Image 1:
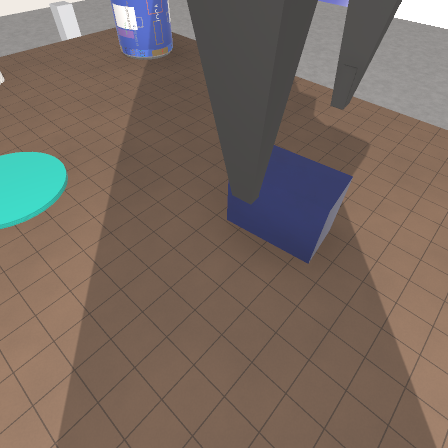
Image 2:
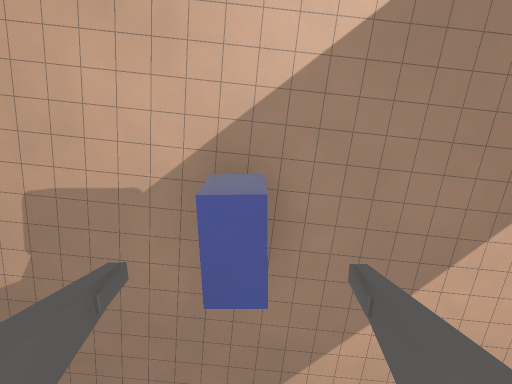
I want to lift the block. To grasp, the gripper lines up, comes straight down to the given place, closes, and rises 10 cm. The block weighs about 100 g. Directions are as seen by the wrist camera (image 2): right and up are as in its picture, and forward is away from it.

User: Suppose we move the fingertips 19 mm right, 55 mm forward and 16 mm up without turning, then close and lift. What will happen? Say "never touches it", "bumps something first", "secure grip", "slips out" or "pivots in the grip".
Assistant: secure grip

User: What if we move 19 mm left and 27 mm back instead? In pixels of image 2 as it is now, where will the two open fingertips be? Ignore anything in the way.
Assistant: (40, 291) and (317, 293)

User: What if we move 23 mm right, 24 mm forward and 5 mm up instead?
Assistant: (192, 249) and (379, 250)

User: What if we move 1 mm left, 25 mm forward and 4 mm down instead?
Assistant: (147, 265) and (332, 267)

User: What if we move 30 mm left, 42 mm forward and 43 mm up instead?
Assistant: (107, 178) and (273, 178)

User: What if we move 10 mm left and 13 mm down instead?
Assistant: (105, 299) and (325, 301)

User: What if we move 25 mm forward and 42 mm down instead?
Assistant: (148, 336) and (333, 338)

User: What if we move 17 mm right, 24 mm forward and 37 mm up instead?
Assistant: (180, 188) and (366, 188)
